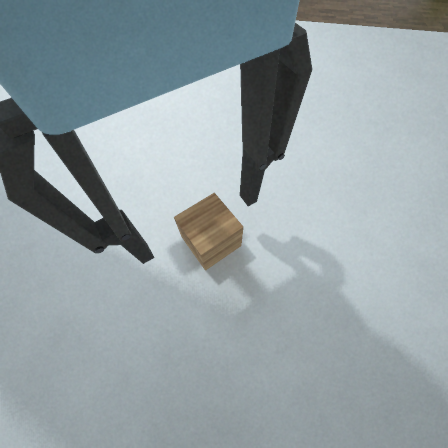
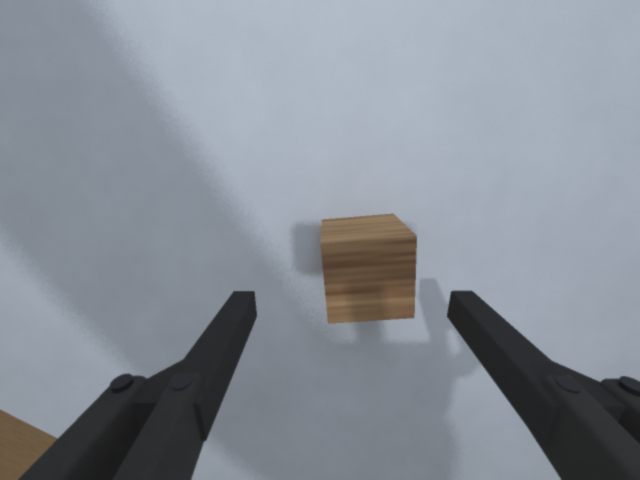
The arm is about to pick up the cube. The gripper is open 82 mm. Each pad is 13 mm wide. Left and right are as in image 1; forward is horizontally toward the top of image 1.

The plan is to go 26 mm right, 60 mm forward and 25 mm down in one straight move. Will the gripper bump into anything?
Yes
